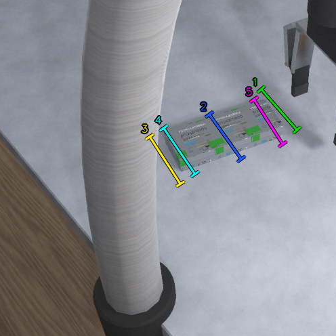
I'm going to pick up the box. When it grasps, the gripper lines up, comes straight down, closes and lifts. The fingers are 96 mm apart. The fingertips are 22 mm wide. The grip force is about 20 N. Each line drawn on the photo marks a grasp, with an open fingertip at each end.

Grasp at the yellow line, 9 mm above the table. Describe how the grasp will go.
The fingers miss it, and close on air.
